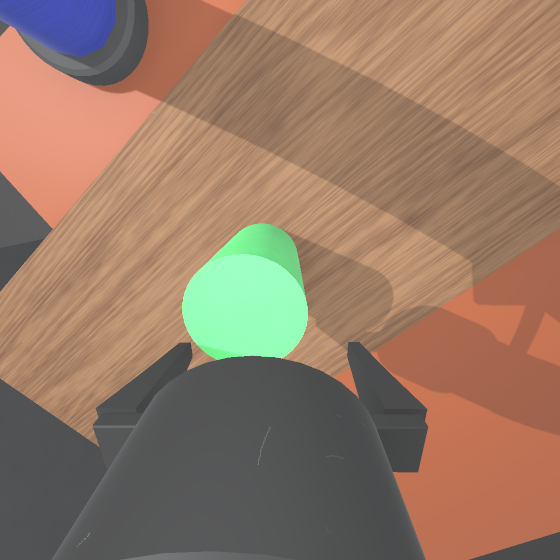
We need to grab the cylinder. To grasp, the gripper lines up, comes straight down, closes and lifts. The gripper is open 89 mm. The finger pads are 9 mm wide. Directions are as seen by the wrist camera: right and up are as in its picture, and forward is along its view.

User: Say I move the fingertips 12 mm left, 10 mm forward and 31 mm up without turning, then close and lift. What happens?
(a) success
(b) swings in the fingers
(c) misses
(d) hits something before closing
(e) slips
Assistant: a
